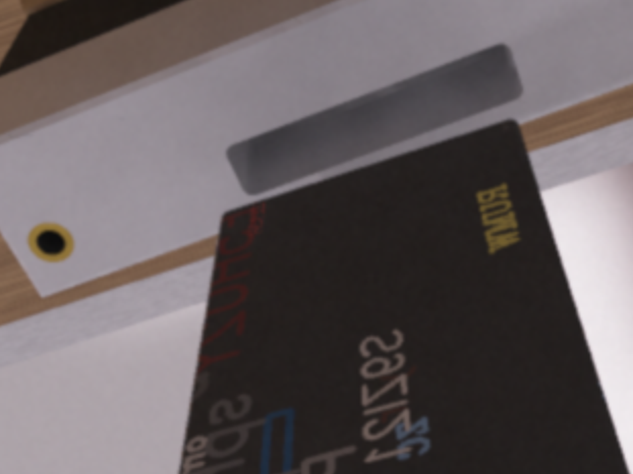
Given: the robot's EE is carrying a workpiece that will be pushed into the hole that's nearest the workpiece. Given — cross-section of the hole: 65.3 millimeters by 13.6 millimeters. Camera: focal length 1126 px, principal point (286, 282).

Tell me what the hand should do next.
Swing the workpiece's tail end 2° right, pivoting on its tip. Shift the workpiece 1.9 mm right and 7.0 mm towards the camera. Then slide it straight in.
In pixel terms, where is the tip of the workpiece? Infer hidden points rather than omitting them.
(373, 190)
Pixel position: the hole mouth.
(372, 122)
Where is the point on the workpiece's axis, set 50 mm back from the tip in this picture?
(381, 330)
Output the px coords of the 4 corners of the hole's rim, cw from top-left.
(222, 148), (507, 40), (525, 96), (247, 198)
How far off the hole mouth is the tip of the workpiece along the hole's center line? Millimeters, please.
17.8 mm
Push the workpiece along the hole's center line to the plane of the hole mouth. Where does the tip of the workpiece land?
(367, 152)
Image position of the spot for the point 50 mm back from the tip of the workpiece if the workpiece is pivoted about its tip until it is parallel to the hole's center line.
(391, 327)
